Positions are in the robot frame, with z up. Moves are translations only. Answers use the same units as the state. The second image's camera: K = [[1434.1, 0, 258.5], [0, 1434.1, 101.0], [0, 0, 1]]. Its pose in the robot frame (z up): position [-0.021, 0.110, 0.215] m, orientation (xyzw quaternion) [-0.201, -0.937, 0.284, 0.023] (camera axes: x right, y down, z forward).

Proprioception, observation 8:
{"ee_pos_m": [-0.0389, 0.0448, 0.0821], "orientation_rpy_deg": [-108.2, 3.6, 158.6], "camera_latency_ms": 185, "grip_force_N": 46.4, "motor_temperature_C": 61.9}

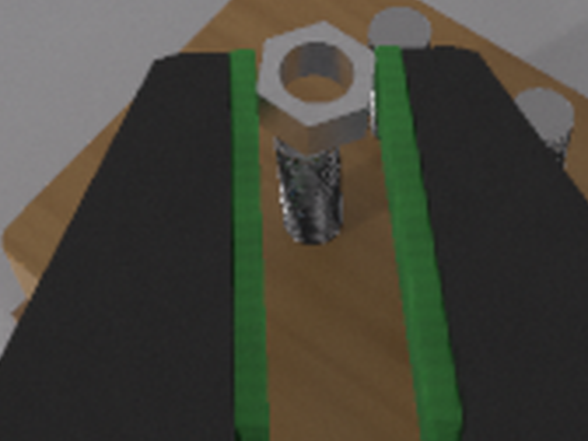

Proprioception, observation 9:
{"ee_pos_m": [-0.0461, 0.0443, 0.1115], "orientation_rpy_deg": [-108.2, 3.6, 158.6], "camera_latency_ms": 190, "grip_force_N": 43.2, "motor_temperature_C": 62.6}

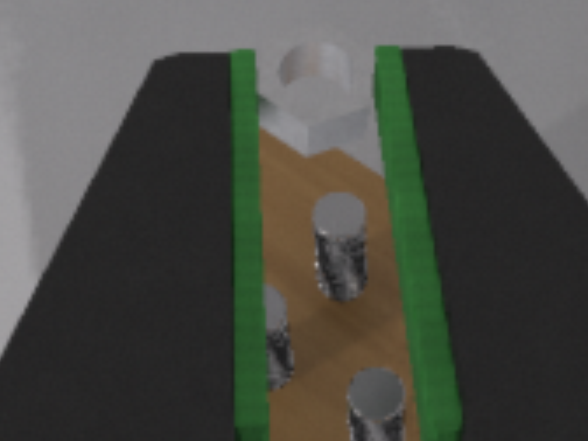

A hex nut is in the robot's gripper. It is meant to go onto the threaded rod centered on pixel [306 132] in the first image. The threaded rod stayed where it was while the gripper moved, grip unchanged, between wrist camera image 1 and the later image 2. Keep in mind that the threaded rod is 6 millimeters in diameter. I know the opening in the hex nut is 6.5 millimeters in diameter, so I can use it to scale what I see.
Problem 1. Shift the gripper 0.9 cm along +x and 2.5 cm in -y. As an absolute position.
[-0.0371, 0.0193, 0.1115]
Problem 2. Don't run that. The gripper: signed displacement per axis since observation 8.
[-0.0072, -0.0005, 0.0294]
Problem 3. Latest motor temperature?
62.6 C
